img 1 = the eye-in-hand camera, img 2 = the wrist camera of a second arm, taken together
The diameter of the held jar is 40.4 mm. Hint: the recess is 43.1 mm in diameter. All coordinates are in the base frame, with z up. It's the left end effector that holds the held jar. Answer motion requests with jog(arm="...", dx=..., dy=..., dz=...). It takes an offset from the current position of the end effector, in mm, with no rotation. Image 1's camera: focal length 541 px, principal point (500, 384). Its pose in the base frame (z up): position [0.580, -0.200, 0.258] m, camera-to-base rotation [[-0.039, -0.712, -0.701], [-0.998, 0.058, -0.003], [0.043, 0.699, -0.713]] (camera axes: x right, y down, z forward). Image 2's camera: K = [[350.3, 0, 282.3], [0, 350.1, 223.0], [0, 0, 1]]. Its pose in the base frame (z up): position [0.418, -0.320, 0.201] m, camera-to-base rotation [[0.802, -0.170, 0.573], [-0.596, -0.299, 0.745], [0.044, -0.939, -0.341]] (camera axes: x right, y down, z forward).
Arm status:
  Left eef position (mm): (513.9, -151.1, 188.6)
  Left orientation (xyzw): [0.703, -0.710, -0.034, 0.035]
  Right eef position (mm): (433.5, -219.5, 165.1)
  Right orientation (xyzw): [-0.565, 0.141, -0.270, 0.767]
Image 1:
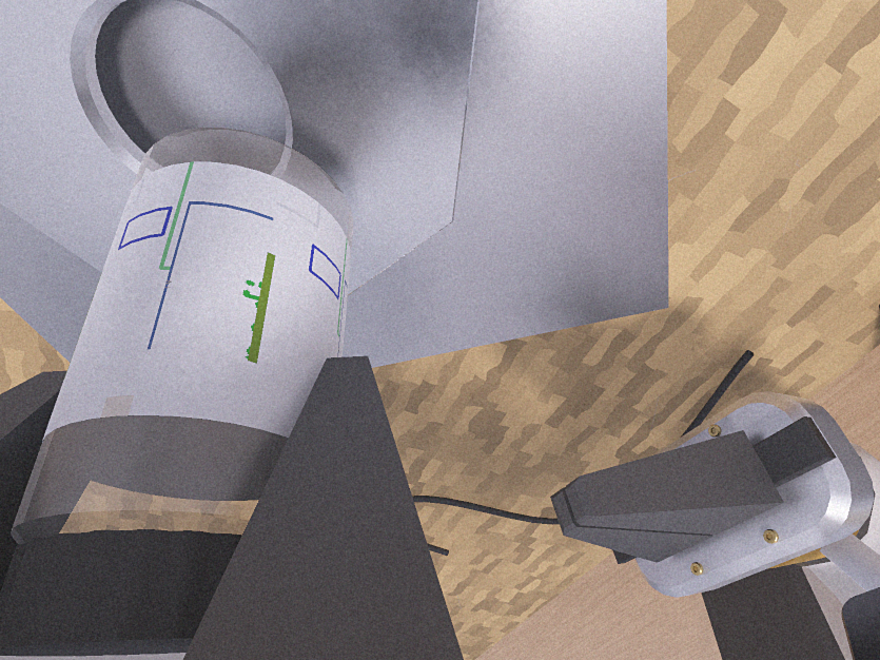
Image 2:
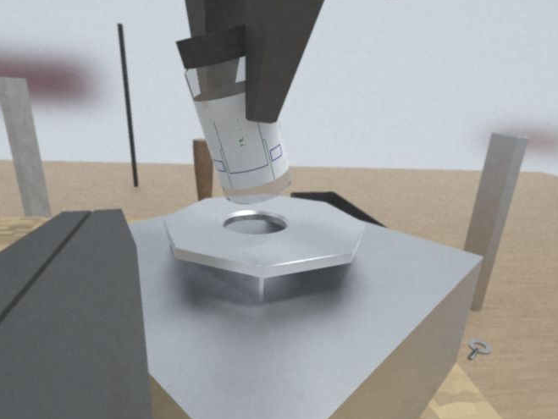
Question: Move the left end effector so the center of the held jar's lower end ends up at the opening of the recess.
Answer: jog(arm="left", dx=10.7, dy=19.8, dz=-28.5)
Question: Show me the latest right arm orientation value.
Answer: [-0.565, 0.141, -0.270, 0.767]
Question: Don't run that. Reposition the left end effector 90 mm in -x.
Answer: jog(arm="left", dx=-90.0, dy=0.0, dz=0.0)
